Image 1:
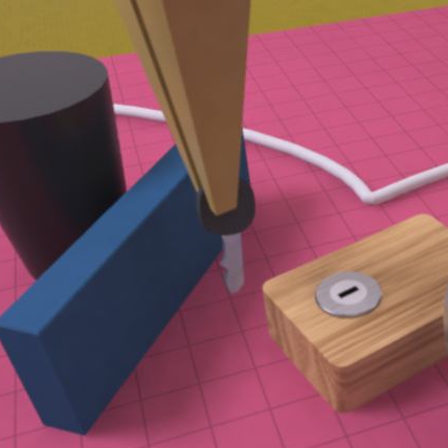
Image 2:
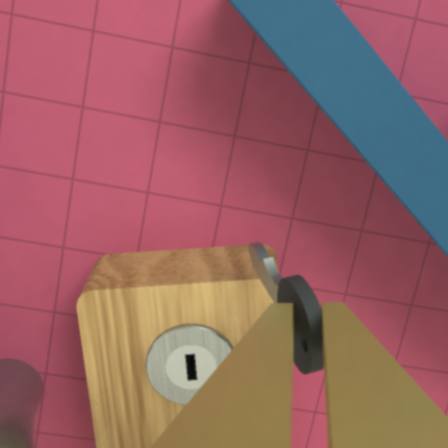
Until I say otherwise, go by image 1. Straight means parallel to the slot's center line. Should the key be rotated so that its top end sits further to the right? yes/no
no
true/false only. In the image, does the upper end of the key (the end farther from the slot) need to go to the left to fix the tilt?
true
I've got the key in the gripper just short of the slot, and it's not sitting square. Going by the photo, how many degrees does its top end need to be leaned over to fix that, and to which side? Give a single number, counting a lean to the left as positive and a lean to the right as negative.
3°
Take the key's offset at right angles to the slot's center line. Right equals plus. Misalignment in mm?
-43.0 mm
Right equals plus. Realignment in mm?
43.0 mm
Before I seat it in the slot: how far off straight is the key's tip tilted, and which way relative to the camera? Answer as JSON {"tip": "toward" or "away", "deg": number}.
{"tip": "toward", "deg": 22}
